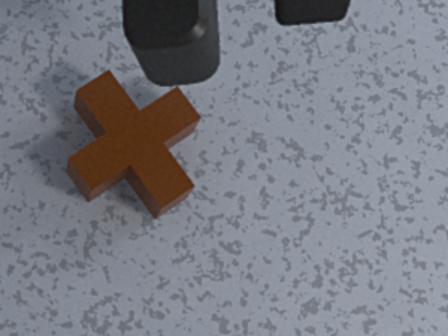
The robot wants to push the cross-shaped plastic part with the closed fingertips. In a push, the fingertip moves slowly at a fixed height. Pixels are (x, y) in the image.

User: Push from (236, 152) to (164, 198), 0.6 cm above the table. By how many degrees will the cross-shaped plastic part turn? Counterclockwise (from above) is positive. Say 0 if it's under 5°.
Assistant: -27
